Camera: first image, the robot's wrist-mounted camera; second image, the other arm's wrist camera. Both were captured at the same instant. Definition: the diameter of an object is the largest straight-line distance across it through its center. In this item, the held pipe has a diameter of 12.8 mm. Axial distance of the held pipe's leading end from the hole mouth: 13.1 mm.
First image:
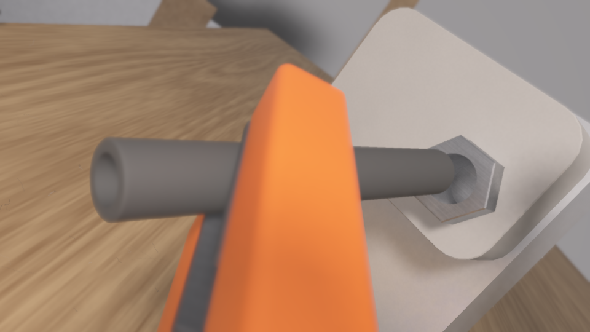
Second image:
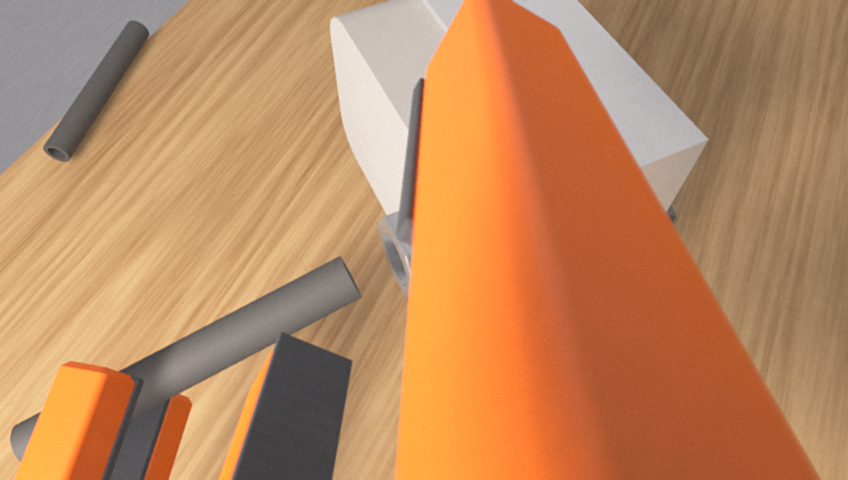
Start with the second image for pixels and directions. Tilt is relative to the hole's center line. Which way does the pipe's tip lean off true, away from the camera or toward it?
Toward

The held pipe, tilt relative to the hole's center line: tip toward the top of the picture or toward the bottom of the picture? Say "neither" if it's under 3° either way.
Up
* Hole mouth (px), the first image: (450, 178)
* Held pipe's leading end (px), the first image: (433, 171)
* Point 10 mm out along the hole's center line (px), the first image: (438, 173)
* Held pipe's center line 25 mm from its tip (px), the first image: (381, 173)
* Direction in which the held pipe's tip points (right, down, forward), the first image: [0.71, 0.00, 0.70]
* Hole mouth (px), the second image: (395, 259)
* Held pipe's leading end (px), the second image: (350, 276)
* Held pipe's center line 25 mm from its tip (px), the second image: (267, 320)
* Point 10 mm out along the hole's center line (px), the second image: (361, 272)
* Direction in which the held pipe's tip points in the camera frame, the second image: [0.88, -0.46, 0.07]
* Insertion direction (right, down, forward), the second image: [0.90, -0.36, 0.25]
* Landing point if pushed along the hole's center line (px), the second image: (394, 259)
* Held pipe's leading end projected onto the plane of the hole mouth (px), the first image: (450, 178)

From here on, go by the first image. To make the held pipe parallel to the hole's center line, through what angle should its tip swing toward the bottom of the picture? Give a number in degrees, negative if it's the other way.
11
